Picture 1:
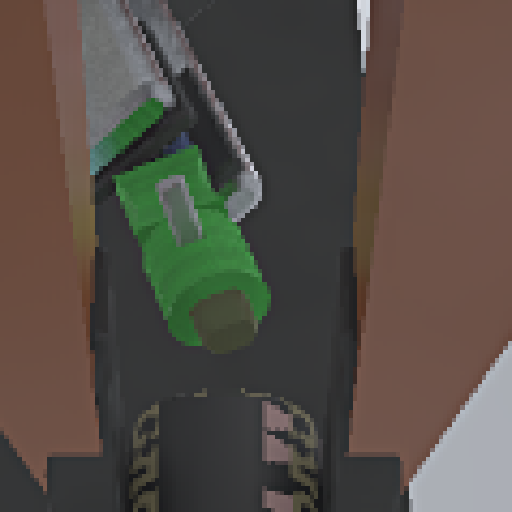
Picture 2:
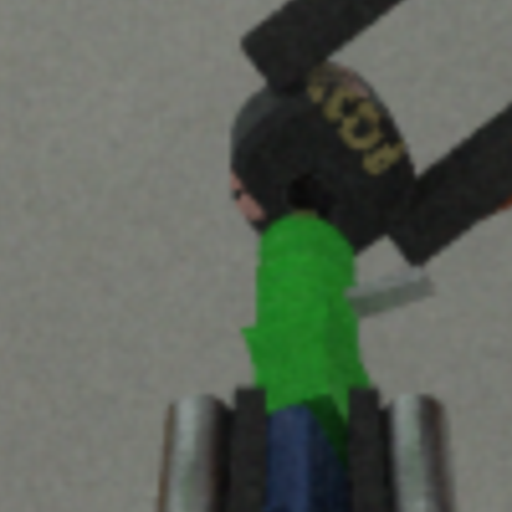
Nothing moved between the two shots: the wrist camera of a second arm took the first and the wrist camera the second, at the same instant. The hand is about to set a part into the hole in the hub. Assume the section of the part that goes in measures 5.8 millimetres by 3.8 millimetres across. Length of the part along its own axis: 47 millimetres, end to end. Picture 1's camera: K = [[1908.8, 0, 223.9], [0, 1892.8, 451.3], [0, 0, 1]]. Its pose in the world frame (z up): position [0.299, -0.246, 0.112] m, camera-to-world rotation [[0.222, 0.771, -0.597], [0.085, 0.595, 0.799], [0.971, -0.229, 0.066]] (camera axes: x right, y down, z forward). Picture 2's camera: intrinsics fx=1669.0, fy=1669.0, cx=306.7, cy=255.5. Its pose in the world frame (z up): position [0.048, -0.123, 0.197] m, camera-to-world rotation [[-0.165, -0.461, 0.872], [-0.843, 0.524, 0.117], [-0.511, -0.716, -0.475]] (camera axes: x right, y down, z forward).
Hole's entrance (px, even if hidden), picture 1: (212, 454)
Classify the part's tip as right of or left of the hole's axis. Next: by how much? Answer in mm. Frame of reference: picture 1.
Right, 1.8 mm
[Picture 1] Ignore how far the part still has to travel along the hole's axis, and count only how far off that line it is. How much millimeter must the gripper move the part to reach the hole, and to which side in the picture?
1.8 mm to the left
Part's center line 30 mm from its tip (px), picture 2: (307, 463)
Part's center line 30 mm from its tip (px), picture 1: (161, 182)
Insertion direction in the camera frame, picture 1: [0.00, 0.80, -0.60]
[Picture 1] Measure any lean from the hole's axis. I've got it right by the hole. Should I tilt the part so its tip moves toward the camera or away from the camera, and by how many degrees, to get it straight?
Tip away from the camera, 15°
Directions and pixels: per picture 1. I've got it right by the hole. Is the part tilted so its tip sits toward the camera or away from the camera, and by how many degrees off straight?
Tip toward the camera, 15°
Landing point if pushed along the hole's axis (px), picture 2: (300, 190)
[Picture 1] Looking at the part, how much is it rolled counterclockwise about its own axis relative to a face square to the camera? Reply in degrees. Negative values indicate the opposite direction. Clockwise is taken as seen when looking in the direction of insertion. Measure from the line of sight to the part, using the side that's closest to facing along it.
4
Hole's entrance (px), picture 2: (313, 203)
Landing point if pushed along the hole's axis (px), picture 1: (232, 455)
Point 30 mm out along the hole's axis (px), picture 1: (213, 217)
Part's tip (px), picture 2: (307, 230)
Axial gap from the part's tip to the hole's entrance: 14.3 mm
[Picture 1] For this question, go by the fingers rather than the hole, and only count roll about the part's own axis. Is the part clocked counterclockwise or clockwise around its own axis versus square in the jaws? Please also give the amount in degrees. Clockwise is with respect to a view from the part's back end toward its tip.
Counterclockwise, 23°
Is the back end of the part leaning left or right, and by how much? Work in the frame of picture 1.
Left, 14°
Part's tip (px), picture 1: (231, 337)
